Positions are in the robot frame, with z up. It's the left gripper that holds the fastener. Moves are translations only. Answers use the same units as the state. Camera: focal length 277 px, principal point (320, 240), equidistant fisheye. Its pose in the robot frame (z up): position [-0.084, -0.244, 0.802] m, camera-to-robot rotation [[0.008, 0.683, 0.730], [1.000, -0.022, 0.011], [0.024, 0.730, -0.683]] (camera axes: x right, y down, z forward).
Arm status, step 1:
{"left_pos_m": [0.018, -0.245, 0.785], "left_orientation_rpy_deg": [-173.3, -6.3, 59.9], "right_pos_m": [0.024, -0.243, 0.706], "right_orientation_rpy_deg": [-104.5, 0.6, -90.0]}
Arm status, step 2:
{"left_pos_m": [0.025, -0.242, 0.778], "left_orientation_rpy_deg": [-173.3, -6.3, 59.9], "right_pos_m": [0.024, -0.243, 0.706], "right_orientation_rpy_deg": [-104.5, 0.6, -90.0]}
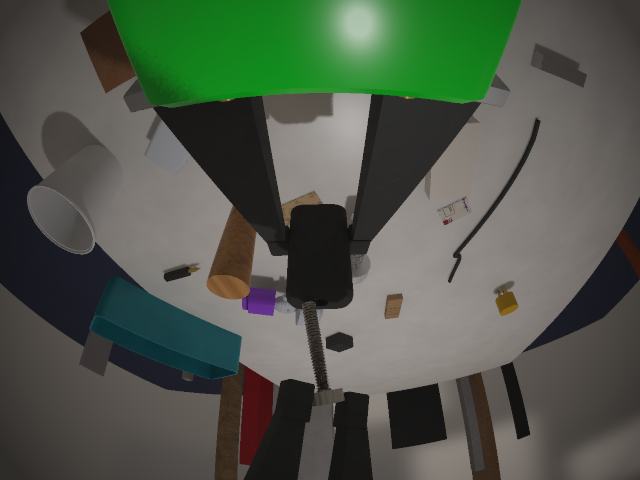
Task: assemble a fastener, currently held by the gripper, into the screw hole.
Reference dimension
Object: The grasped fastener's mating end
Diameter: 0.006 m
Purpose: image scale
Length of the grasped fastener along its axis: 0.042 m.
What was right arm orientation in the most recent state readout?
[-104.5, 0.6, -90.0]
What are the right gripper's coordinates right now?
[0.024, -0.243, 0.706]
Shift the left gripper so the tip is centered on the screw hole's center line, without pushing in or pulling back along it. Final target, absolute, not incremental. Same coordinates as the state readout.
[0.028, -0.237, 0.778]
